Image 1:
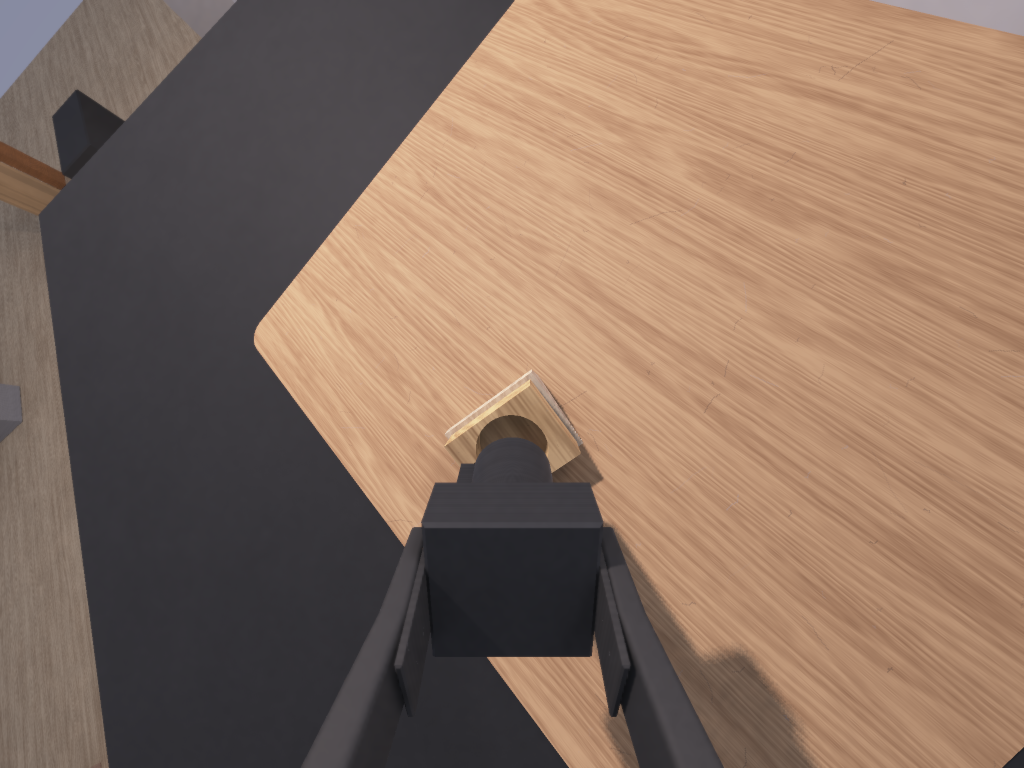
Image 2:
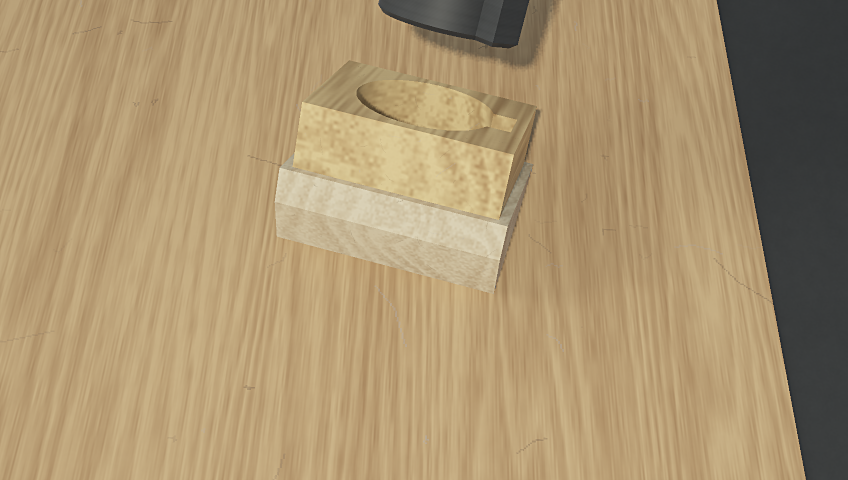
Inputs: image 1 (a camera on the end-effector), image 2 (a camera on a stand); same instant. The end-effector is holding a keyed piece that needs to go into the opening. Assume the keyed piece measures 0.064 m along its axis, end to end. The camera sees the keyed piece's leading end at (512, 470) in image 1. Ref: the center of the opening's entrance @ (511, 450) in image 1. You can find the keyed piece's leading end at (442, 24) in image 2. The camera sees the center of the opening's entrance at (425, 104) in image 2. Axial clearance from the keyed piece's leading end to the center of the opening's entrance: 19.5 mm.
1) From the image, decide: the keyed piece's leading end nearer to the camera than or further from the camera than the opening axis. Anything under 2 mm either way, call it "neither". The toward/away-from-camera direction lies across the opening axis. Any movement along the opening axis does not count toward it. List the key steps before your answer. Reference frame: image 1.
Image 1: tip at (512, 470), opening at (511, 450)
Image 2: tip at (442, 24), opening at (425, 104)
Let g be the gap along the axis, d the offset away from image 1's camera, and s the offset to the right in image 1
s ≈ 1.4 mm
In image 1 it looks 8.4 mm out along the axis: 0.36 g + 0.93 d - 0.01 s = 8.4
In image 2 it looks 19.2 mm out along the axis: 0.95 g + 0.19 d + 0.25 s = 19.2
Solving: g = 19.5 mm, d = 1.5 mm
Final answer: neither

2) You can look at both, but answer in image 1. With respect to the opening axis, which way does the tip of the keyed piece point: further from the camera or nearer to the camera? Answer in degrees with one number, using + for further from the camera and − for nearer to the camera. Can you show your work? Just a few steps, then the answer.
Tip at (512, 470)
50 mm back along its center line: (512, 558)
If it were straight, that would be at (503, 541)
The difference has a component of 16.4 px further from the camera
At about 3.06 px/mm, that's 16.4 / 3.06 = 5.4 mm
Its tail end leans asin(5.4 / 50) = 6° that way, so its tip points nearer to the camera
Final answer: -6

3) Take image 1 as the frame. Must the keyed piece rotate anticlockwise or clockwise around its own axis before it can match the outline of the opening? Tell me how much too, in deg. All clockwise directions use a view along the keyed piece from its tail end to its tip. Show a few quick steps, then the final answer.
Across its tip, its midline runs from (471, 470) to (553, 470)
Matched to the opening, that would run from (479, 492) to (546, 448)
So it's rolled about 37° clockwise
Final answer: 37° anticlockwise

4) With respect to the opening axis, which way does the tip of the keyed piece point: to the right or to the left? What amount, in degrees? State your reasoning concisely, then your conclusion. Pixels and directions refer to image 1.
Tip at (512, 470)
50 mm back along its center line: (512, 558)
If it were straight, that would be at (503, 541)
The difference has a component of 10.7 px to the right
At about 3.43 px/mm, that's 10.7 / 3.43 = 3.1 mm
Its tail end leans asin(3.1 / 50) = 4° that way, so its tip points to the left
Final answer: 4° left

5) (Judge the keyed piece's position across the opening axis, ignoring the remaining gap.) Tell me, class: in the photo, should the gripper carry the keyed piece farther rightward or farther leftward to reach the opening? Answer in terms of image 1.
It should carry it farther leftward.

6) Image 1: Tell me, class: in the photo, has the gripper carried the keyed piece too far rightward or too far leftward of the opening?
It has carried it too far rightward.
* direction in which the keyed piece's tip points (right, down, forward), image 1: [0.00, -0.31, 0.95]
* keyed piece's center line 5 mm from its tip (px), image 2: (447, 3)
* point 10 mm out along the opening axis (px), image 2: (433, 64)
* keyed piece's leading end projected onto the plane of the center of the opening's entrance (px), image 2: (427, 101)
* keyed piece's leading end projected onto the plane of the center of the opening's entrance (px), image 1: (514, 453)
